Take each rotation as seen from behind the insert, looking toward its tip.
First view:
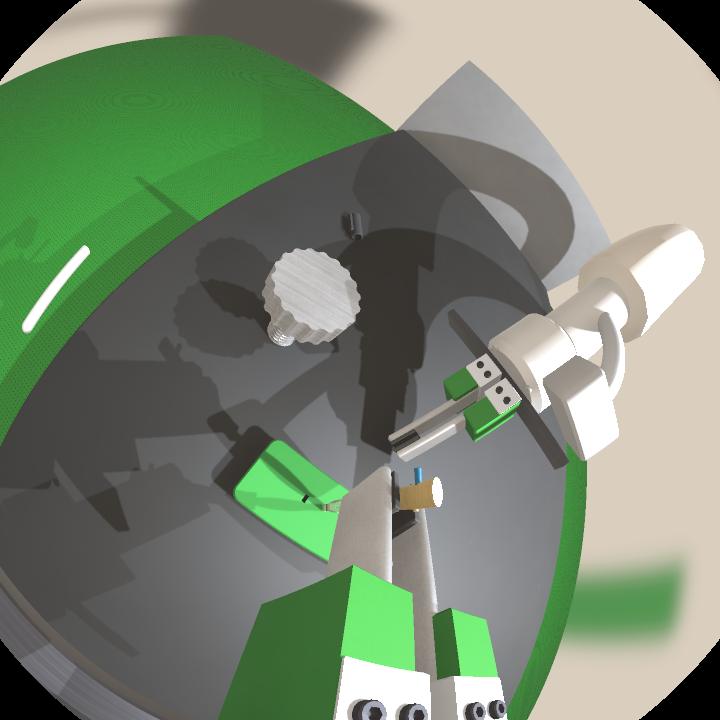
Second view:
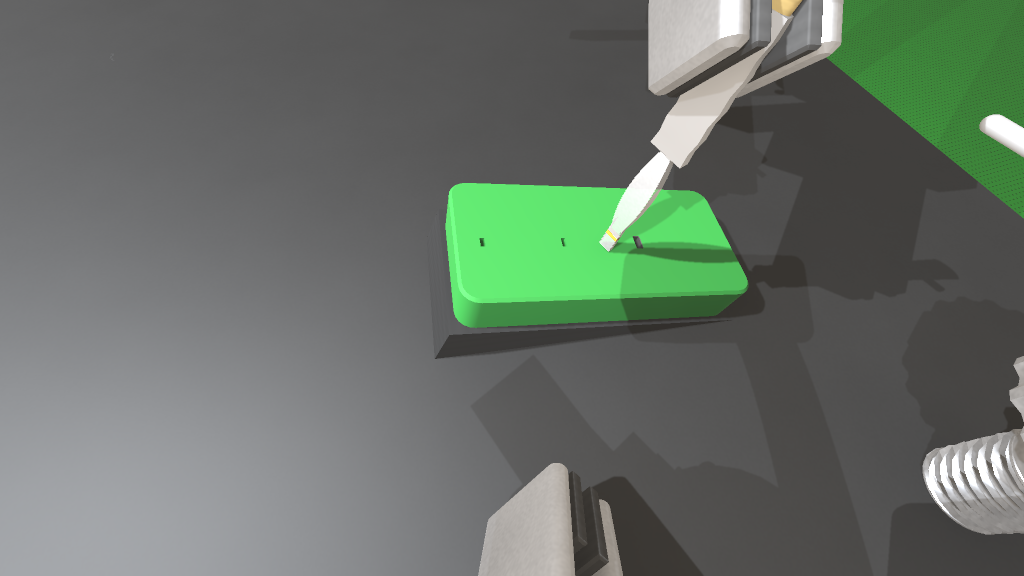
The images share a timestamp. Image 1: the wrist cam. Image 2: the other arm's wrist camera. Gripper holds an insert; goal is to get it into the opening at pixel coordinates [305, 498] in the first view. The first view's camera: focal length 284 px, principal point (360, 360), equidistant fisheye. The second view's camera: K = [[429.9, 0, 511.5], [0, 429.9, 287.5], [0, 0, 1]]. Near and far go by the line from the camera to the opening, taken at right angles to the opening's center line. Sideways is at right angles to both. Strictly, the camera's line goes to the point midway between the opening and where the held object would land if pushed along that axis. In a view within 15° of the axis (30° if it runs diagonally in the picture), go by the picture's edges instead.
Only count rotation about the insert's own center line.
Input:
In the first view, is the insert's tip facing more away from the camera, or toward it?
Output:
Away
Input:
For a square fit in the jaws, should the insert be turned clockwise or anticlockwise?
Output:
Clockwise
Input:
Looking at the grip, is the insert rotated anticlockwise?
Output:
Yes
